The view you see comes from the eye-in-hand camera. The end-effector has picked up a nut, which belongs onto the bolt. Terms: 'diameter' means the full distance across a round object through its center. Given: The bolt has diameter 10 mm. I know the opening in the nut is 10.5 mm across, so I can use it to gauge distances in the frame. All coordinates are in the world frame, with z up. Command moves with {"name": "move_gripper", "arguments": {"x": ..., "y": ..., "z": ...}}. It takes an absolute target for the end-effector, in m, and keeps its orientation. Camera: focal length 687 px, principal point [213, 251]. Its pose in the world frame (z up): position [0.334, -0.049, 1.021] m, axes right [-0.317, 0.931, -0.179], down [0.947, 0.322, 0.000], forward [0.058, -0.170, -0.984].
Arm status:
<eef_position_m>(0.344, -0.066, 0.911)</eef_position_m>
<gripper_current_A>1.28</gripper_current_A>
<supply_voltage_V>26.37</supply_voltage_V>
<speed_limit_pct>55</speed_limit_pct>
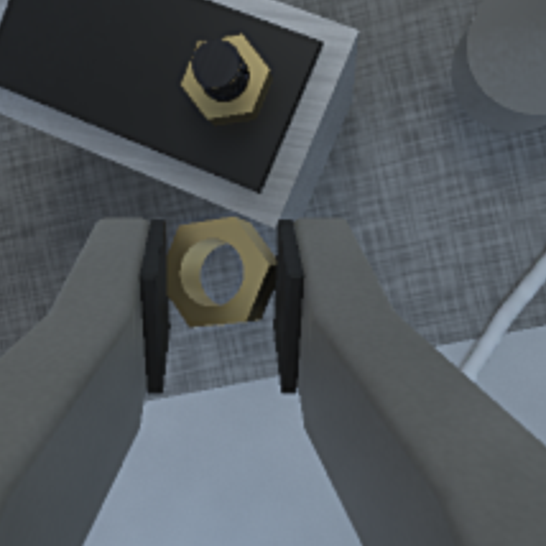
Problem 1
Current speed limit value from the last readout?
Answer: 55%
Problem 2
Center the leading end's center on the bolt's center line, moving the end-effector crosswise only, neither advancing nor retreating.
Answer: {"name": "move_gripper", "arguments": {"x": 0.308, "y": -0.084, "z": 0.911}}
